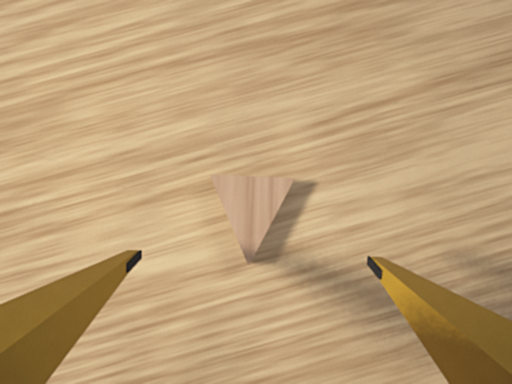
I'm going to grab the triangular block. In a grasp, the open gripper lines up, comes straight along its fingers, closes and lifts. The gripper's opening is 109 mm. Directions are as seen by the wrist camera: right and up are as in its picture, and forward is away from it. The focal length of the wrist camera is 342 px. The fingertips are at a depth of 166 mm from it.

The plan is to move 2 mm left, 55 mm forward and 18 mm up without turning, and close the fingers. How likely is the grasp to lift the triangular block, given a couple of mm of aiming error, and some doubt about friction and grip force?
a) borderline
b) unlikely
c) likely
c

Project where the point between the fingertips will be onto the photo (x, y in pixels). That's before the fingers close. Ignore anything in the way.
(251, 212)
